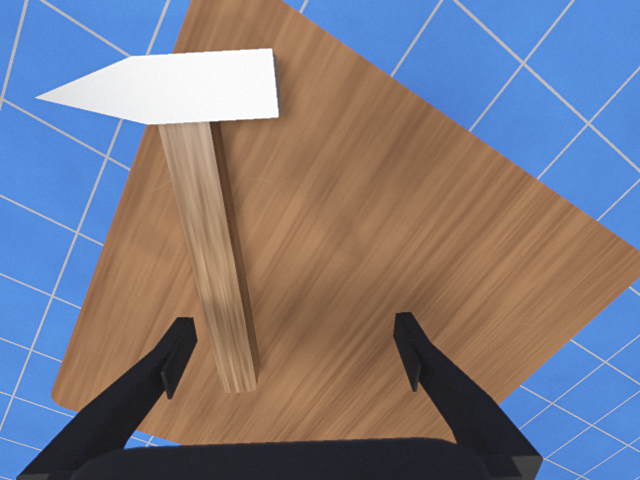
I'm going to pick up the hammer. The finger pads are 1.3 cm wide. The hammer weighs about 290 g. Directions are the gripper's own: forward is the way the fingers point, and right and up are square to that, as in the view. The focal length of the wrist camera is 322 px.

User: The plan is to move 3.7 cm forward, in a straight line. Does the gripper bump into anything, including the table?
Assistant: Yes.

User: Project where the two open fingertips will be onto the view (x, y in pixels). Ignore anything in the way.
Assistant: [217, 284] and [377, 281]

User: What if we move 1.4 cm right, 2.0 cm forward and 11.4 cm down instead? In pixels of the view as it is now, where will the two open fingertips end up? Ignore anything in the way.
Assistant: [255, 448] and [391, 443]
